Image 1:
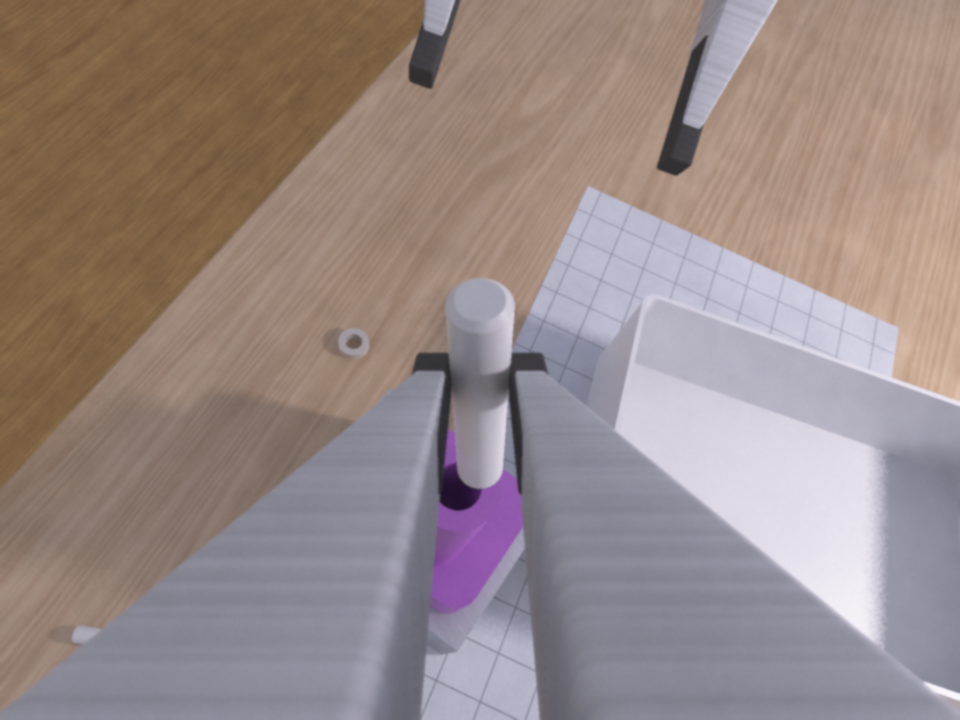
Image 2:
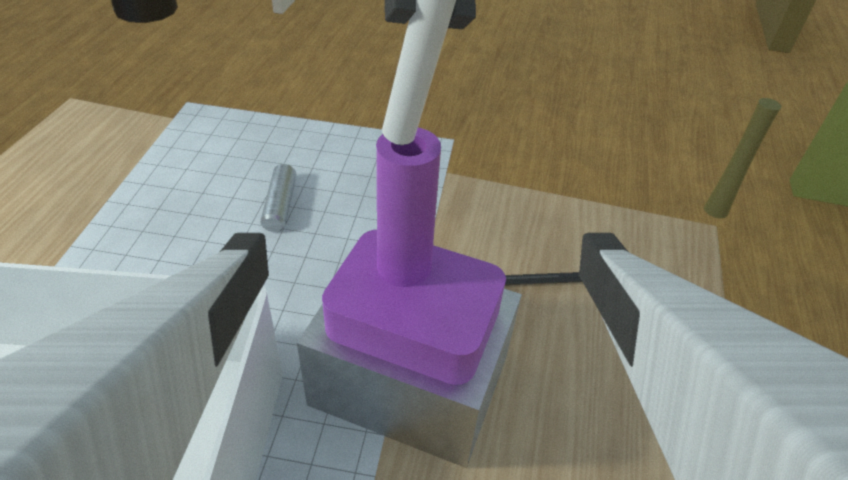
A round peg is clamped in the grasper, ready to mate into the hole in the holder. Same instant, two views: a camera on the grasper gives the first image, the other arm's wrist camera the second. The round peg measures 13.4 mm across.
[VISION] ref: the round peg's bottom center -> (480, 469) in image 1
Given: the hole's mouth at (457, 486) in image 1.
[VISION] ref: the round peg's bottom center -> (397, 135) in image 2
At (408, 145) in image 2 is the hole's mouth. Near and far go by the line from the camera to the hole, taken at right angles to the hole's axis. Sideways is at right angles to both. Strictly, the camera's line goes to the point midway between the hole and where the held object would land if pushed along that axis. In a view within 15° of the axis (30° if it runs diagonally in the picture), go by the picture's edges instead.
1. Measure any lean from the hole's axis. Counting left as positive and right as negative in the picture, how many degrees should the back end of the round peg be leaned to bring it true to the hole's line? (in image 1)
-12°

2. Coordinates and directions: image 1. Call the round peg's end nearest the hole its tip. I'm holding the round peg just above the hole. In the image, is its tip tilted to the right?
Yes

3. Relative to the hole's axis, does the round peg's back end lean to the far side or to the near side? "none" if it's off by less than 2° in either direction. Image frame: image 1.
none

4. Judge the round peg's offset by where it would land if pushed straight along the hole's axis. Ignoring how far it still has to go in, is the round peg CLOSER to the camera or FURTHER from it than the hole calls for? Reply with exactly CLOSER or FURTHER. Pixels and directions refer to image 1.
FURTHER

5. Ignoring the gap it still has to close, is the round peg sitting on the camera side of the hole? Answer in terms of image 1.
No

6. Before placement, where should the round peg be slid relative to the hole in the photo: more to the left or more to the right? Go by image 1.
It should be slid more to the left.

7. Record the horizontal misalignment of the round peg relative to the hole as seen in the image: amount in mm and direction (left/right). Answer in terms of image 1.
3.1 mm right
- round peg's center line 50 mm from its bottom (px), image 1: (480, 386)
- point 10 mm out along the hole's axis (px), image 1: (462, 477)
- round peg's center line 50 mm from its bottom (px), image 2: (427, 26)
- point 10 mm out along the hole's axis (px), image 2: (409, 125)
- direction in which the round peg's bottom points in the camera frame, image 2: [-0.24, 0.63, 0.74]
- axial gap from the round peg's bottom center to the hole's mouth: 7.9 mm
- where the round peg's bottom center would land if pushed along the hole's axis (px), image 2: (397, 151)
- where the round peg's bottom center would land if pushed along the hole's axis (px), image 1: (475, 476)
